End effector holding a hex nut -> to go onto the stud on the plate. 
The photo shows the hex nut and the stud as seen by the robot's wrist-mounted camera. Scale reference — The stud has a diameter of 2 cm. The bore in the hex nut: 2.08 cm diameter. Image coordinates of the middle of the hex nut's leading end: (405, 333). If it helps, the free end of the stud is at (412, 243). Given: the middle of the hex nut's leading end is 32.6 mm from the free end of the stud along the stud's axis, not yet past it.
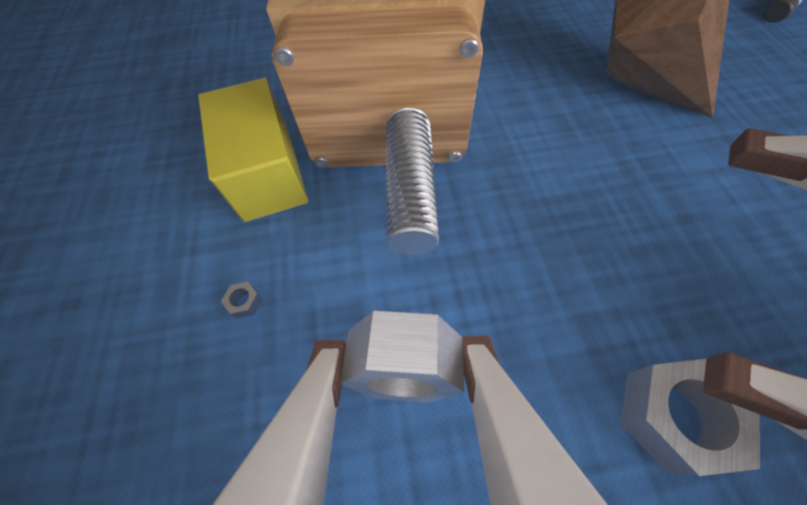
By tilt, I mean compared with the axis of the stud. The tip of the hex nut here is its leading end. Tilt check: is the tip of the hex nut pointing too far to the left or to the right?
right

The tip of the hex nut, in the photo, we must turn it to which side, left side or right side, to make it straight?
left

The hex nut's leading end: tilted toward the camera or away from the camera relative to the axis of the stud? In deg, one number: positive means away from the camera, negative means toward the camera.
7

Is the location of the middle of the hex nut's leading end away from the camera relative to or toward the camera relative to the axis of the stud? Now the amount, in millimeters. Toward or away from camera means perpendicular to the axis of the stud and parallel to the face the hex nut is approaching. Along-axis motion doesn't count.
away, 0.9 mm

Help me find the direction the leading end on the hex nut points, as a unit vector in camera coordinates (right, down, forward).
[0.06, -0.81, 0.58]

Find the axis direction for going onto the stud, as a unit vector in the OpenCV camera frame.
[-0.03, -0.88, 0.48]

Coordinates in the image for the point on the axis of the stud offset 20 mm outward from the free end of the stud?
(414, 295)

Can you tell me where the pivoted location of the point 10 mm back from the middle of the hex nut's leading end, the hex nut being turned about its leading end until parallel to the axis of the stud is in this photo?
(406, 365)

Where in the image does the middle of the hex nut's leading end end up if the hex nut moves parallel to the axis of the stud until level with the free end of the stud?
(403, 245)
